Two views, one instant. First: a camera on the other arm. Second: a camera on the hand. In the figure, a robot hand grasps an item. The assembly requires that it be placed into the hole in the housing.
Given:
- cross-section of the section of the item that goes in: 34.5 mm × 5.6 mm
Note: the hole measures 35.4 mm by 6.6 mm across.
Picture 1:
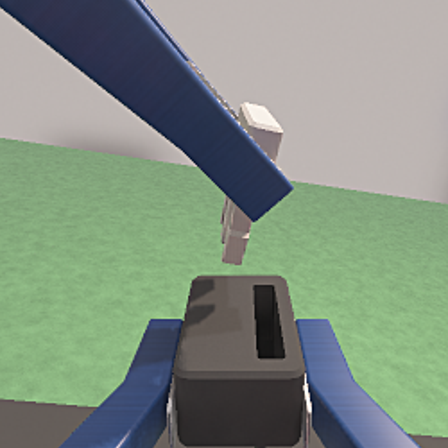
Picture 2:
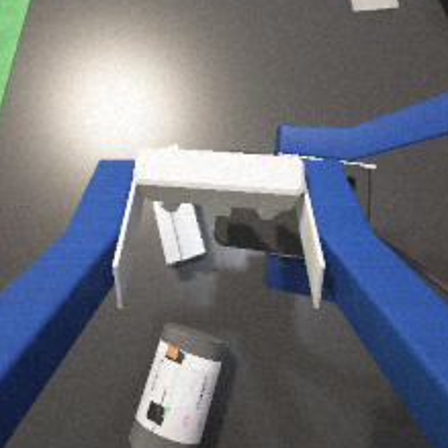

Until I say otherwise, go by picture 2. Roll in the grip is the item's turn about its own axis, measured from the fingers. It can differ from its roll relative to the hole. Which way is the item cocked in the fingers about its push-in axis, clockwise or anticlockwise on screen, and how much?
clockwise, 4°
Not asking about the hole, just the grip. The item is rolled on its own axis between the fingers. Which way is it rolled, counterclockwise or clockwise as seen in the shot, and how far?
Clockwise, 4°
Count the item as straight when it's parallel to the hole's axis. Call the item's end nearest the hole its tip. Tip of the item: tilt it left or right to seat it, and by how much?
Right by 3°
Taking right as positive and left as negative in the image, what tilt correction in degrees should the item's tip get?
3°
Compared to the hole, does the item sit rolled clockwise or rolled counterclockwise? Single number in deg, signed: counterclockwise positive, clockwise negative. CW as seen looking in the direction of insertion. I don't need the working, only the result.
+3
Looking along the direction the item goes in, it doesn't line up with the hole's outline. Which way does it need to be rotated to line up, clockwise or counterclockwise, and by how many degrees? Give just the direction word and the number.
clockwise 3
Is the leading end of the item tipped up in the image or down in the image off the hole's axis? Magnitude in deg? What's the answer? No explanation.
13 degrees down
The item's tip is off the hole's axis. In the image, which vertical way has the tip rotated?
Down
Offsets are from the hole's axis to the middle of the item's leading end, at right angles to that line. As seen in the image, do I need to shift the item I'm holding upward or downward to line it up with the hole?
upward
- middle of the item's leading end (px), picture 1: [229, 240]
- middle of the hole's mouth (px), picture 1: [267, 316]
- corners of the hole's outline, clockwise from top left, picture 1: [252, 284], [274, 284], [286, 359], [257, 359]
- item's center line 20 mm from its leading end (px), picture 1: [244, 179]
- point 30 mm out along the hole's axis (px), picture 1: [270, 209]
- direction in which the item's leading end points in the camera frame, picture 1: [-0.22, 0.90, 0.38]
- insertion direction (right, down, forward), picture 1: [0.00, 0.93, 0.37]
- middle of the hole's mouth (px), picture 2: [299, 181]
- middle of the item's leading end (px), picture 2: [219, 206]
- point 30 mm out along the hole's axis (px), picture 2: [311, 177]
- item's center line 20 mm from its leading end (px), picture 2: [219, 189]
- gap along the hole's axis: 12 mm
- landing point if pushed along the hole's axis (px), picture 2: [220, 205]
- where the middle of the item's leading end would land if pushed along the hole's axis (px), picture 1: [229, 275]
